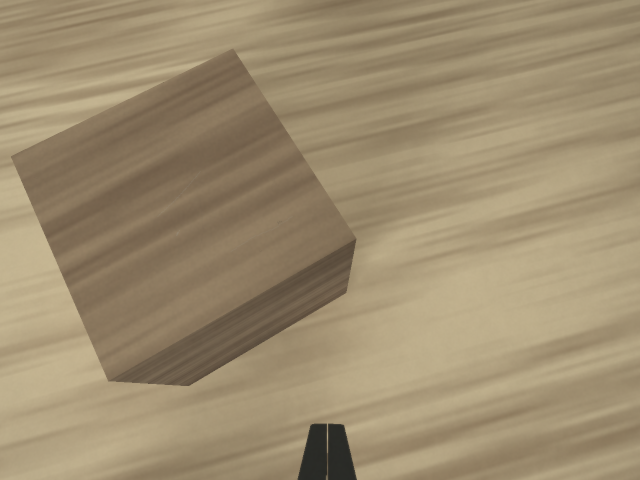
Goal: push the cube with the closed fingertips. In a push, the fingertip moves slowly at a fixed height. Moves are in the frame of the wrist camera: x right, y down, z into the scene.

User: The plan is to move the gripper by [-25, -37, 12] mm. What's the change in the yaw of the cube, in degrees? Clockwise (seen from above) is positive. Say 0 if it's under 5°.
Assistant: 0

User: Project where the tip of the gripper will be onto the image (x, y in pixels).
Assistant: [222, 258]

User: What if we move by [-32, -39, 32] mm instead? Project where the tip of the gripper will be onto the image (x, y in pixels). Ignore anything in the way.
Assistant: [213, 248]
